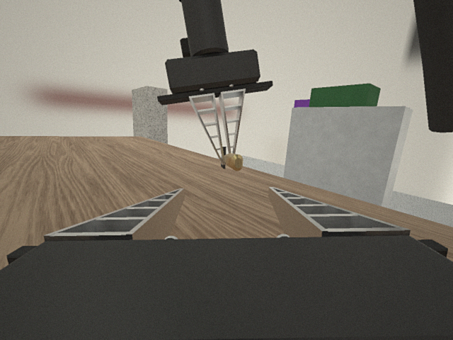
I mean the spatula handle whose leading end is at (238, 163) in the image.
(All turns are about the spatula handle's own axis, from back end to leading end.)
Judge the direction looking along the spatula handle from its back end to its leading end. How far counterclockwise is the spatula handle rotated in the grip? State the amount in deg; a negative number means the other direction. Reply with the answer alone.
12
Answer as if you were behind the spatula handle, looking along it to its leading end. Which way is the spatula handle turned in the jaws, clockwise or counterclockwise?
counterclockwise
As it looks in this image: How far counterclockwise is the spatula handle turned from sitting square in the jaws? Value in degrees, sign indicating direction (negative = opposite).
-12
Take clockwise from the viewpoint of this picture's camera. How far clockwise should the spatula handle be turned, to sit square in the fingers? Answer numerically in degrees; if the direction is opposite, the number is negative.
-12
